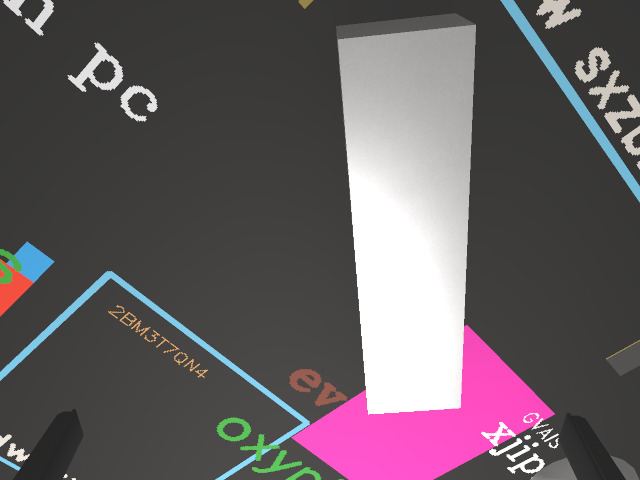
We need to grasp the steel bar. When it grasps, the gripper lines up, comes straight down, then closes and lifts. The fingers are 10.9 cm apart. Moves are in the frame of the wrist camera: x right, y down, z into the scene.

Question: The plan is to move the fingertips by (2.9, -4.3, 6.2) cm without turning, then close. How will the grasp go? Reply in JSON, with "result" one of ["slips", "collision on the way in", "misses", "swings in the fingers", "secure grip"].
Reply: {"result": "secure grip"}

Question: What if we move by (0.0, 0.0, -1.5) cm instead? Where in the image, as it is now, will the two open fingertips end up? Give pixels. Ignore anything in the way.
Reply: (47, 447) and (595, 451)
